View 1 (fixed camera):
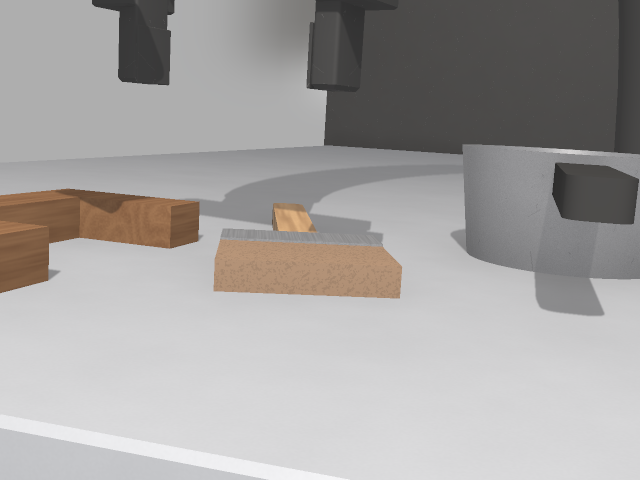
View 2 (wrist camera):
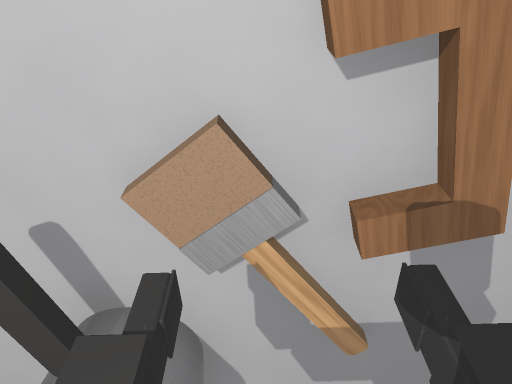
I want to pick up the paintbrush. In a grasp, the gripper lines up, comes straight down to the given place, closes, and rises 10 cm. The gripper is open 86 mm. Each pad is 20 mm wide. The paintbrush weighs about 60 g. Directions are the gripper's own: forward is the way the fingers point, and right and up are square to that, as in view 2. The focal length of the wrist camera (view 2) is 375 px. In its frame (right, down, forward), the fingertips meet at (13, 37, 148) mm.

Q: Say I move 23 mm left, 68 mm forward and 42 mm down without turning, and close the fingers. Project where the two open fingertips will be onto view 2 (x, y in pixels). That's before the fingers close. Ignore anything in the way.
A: (169, 254) and (310, 249)

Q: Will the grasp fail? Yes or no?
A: No

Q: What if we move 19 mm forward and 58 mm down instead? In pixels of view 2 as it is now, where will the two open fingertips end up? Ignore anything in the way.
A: (201, 339) and (367, 335)

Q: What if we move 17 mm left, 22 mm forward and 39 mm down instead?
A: (164, 312) and (336, 306)

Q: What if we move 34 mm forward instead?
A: (191, 234) and (374, 228)

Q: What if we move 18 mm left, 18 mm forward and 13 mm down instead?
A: (150, 281) and (340, 275)
